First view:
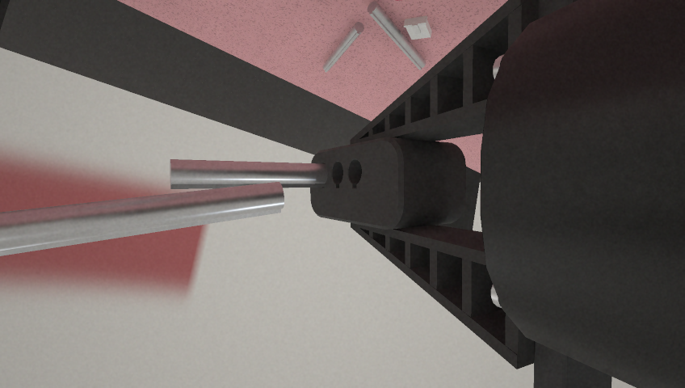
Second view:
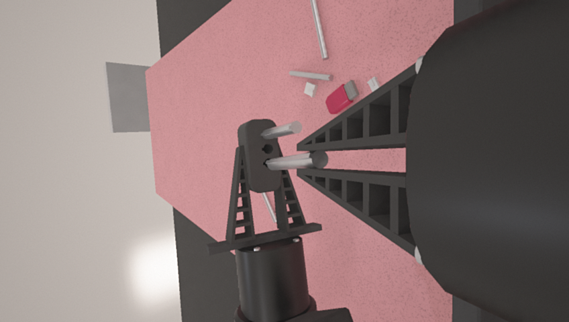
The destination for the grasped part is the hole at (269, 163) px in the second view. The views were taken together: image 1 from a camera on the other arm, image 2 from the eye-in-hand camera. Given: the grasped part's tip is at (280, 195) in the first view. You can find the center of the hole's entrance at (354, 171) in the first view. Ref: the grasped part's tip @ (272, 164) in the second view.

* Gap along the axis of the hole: 27 mm
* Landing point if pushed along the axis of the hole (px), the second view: (261, 163)
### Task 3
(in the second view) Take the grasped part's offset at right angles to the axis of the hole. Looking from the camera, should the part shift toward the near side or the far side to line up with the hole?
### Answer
Far side
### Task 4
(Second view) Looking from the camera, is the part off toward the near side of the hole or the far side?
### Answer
Near side
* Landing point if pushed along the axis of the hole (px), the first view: (354, 193)
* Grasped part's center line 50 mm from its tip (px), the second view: (295, 161)
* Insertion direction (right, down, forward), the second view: [-0.40, -0.01, 0.91]
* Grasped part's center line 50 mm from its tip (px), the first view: (75, 221)
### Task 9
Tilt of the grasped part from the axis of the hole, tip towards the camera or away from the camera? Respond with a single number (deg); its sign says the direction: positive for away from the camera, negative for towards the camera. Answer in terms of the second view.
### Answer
6.4
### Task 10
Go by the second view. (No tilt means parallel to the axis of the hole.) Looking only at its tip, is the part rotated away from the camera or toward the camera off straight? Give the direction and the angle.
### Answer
Away from the camera, 6.4°
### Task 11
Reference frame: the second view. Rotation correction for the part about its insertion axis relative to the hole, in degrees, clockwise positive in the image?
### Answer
-23.6
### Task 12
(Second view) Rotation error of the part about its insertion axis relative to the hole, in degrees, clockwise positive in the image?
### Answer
+23.6
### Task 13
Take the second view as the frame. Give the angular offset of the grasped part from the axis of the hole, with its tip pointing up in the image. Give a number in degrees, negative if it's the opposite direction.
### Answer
-2.4
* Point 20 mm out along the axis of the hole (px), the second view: (278, 163)
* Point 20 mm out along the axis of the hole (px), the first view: (301, 170)
